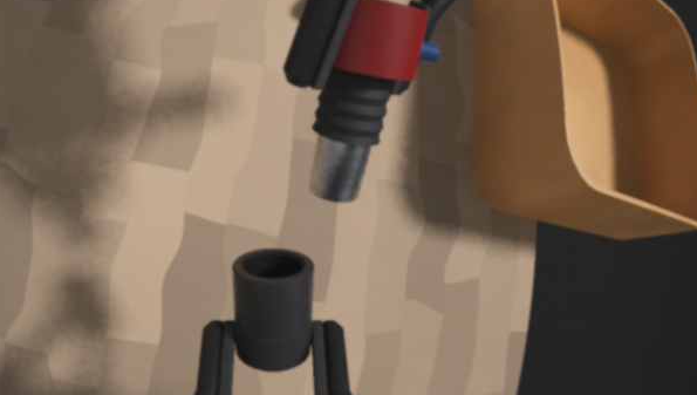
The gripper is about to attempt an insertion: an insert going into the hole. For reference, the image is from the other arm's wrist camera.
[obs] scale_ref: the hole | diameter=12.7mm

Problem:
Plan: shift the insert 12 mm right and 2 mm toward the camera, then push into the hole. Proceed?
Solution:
No. That move goes the wrong way. Tilt the insert's back end 10° left and 9° away from the camera, pivoting on its leading end. Move the insert 12 mm left and 2 mm toward the camera. Then push it straight in.
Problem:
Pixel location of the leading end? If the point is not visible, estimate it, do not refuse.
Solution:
[332, 191]
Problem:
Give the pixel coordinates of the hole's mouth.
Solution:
[273, 263]
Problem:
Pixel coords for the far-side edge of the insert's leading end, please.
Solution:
[332, 181]
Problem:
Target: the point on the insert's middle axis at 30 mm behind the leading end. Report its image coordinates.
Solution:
[364, 47]
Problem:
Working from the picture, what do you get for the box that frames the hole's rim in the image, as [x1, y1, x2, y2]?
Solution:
[244, 252, 302, 277]
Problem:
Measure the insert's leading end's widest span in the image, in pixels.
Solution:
50 px
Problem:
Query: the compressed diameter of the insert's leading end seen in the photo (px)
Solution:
20 px
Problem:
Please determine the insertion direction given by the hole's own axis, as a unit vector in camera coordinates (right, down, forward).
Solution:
[0.00, 0.99, 0.16]
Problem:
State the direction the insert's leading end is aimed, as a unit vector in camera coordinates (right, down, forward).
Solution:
[-0.16, 0.94, 0.32]
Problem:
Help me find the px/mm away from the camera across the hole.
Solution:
2.0
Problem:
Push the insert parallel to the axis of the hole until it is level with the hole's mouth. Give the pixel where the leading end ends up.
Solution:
[329, 261]
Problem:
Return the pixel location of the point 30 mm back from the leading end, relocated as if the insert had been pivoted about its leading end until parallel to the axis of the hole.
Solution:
[334, 44]
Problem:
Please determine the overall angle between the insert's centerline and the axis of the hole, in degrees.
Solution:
13°
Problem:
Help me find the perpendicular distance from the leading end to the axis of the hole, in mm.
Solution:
12 mm
